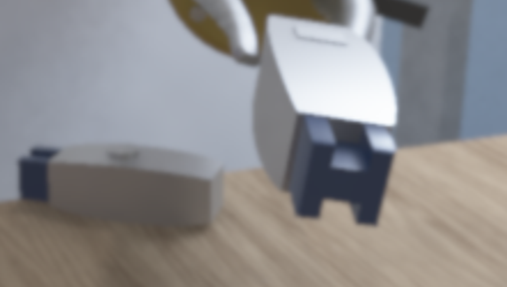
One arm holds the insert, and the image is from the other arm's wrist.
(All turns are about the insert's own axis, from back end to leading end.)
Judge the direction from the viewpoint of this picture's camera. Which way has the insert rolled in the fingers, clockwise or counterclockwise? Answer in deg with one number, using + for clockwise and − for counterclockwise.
-8
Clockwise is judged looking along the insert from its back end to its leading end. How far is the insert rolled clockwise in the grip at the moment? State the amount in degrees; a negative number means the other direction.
8
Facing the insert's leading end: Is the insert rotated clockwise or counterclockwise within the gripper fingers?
counterclockwise
